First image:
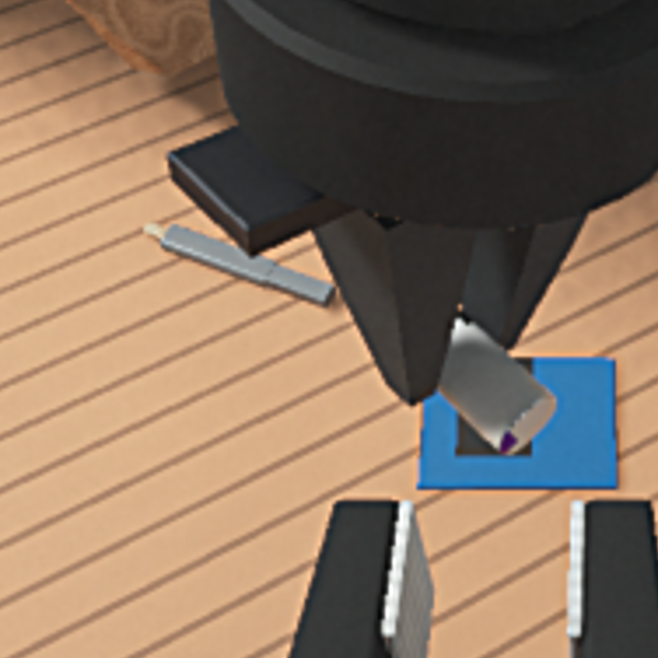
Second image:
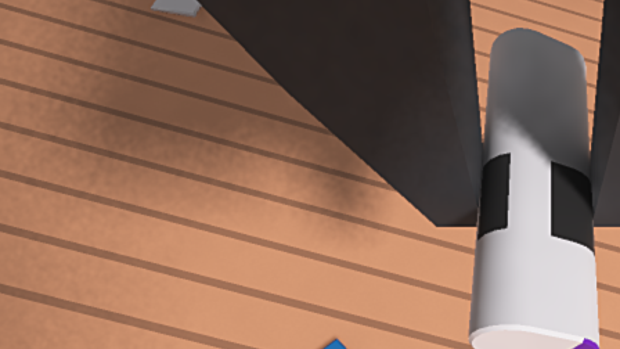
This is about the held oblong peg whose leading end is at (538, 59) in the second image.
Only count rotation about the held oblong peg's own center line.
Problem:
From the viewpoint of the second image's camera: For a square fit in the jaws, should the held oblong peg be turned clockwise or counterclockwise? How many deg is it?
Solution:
counterclockwise, 27 degrees
